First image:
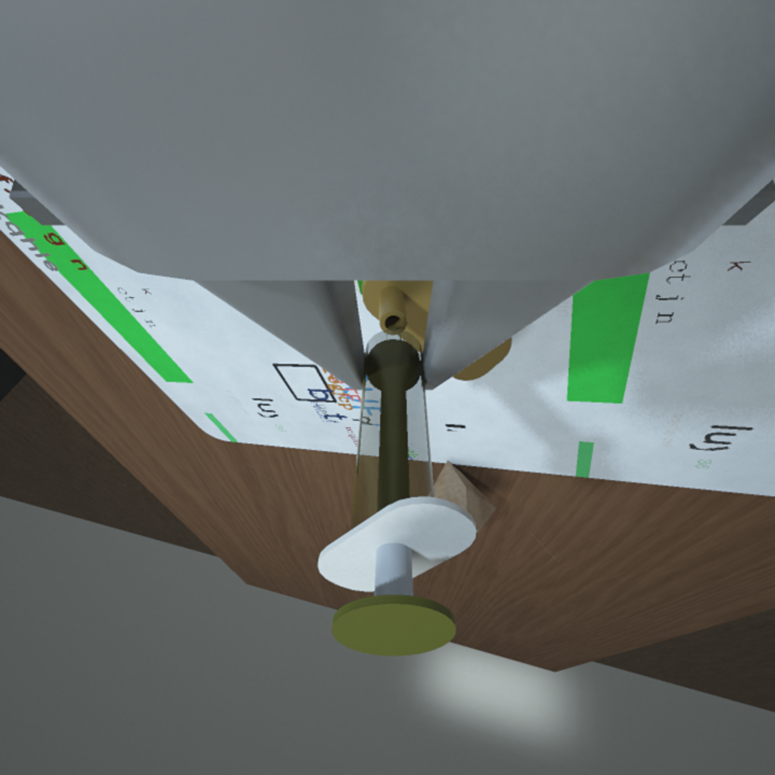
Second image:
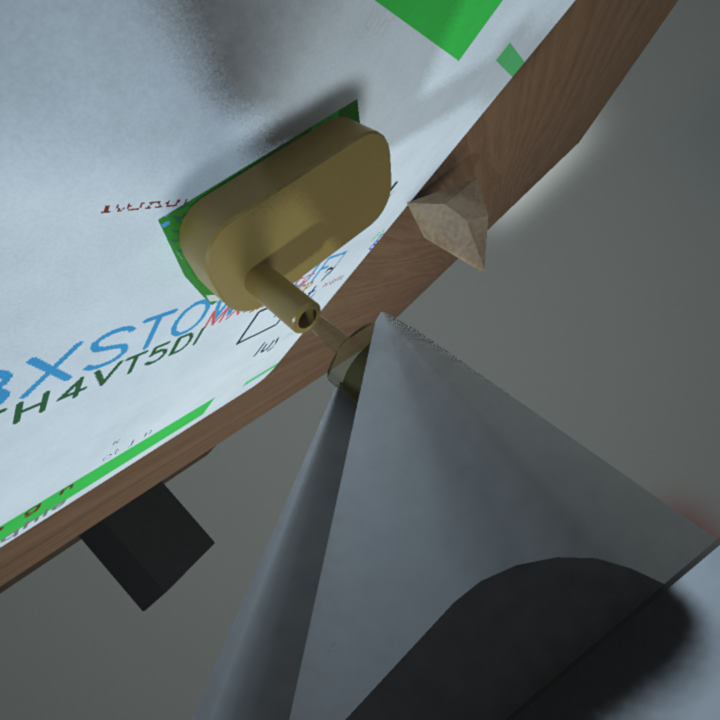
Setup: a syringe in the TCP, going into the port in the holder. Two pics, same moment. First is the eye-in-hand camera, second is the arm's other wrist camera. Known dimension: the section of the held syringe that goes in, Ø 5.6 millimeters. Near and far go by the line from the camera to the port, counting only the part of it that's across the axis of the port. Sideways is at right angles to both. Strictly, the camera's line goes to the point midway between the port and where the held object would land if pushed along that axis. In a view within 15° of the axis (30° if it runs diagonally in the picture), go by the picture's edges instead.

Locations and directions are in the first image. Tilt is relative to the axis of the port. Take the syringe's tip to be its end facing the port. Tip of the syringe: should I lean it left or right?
Left.

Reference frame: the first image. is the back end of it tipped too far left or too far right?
left

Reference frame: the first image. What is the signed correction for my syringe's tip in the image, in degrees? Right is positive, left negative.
-3°

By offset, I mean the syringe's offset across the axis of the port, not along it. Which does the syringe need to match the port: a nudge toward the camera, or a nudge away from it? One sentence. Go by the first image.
It needs a nudge toward the camera.

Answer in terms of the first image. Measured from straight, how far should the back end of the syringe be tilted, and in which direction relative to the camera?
5°, toward the camera
